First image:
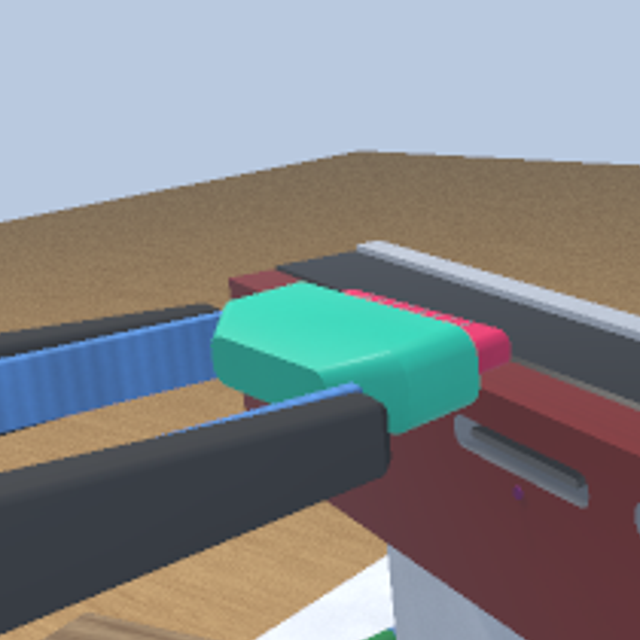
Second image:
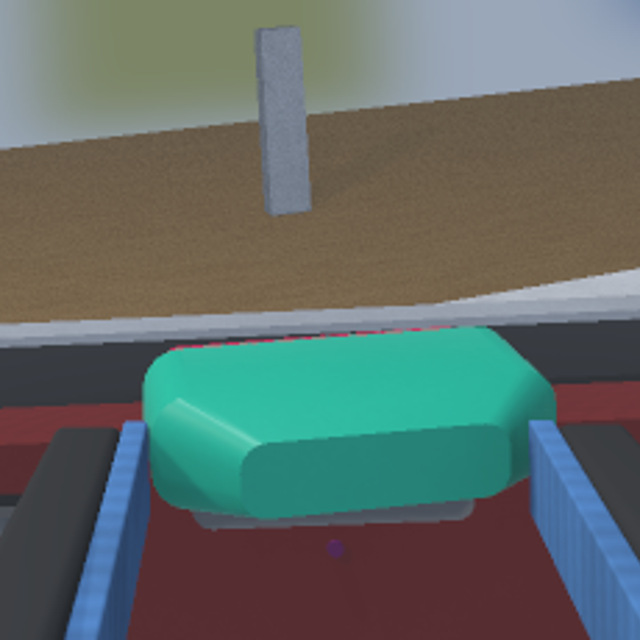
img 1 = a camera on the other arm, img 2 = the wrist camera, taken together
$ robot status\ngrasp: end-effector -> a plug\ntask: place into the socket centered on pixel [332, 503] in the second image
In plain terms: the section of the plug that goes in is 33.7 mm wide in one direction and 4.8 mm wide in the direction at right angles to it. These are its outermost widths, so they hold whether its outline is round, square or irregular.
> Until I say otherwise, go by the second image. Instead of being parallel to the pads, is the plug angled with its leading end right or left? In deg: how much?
Left, 10°
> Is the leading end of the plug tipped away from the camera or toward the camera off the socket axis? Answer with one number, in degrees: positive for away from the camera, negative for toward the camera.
-1
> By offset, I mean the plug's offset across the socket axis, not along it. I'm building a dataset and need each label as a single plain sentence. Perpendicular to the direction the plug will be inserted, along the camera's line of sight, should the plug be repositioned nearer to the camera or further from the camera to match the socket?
It should be repositioned further from the camera.
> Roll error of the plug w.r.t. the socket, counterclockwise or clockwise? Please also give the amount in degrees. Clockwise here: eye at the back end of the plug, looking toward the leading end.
Clockwise, 2°
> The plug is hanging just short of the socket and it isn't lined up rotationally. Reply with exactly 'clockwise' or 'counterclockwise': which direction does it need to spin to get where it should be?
counterclockwise
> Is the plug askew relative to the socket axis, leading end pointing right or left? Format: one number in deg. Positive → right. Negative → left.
-10
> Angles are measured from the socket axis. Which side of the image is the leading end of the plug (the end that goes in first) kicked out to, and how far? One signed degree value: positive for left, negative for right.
10°
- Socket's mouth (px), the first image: (516, 458)
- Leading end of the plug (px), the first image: (424, 324)
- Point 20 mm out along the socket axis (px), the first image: (394, 502)
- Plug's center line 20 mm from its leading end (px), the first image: (298, 367)
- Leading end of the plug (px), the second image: (313, 357)
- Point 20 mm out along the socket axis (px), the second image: (346, 608)
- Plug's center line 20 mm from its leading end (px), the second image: (363, 445)
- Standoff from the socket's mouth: 12.2 mm
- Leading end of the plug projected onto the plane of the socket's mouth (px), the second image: (308, 316)
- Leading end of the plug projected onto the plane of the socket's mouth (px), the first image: (499, 305)
